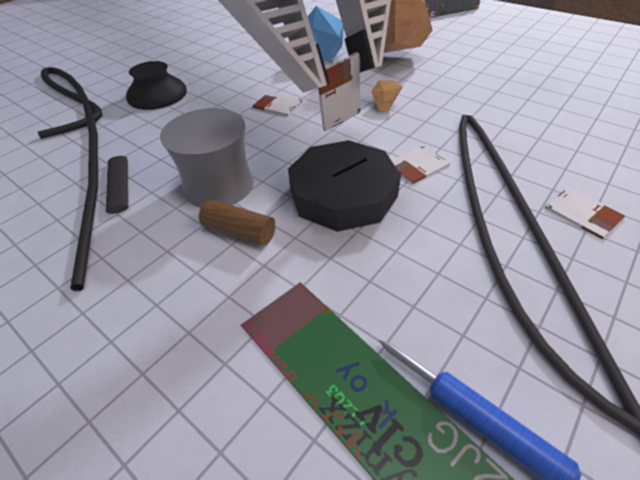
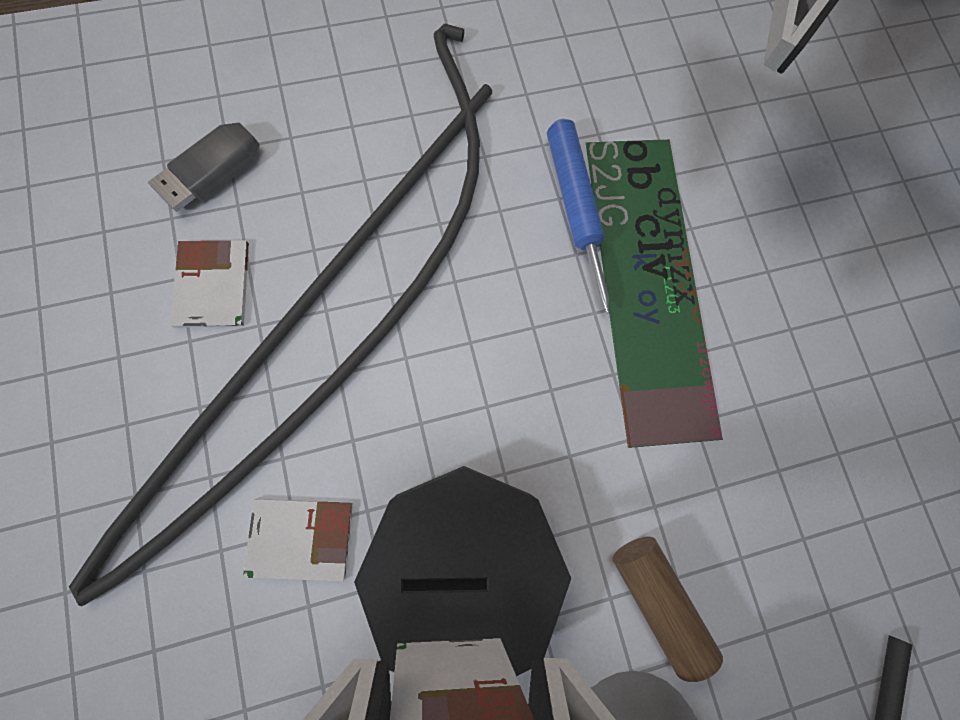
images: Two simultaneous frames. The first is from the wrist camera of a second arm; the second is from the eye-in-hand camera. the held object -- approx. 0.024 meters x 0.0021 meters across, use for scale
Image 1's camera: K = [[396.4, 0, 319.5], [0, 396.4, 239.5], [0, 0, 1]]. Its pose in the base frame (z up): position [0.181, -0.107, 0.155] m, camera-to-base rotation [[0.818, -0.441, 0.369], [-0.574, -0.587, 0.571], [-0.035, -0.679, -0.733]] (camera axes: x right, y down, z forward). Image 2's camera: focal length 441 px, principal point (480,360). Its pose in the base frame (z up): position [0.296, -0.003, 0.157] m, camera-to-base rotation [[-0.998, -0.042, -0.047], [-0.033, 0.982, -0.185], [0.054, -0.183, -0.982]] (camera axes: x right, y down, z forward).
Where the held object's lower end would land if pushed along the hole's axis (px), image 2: (450,603)
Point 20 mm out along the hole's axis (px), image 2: (443,610)
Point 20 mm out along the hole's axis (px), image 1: (350,136)
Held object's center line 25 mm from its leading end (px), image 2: (459,708)
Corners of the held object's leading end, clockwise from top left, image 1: (322,130), (358,111), (360,113), (325,131)
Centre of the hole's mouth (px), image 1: (349,167)
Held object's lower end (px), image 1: (342,121)
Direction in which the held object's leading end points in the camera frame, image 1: [0.10, 0.64, 0.76]
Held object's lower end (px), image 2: (449,645)
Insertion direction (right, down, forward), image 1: [0.04, 0.68, 0.73]

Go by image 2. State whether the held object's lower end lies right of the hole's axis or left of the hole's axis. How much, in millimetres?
Right, 1.9 mm
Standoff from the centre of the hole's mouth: 27.6 mm
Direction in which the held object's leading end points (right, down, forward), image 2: [-0.14, 0.18, 0.97]
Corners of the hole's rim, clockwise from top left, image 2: (402,580), (487,579), (487,590), (402,591)
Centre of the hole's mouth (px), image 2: (445,585)
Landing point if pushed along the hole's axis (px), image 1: (341,164)

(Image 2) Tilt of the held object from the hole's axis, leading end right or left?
Left

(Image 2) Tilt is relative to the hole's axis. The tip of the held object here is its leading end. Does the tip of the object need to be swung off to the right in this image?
Yes.

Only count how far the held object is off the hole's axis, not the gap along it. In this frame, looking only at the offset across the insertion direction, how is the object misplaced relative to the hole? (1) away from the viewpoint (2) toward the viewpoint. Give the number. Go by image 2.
1

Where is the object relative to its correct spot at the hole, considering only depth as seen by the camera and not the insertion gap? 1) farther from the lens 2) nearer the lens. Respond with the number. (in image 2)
1
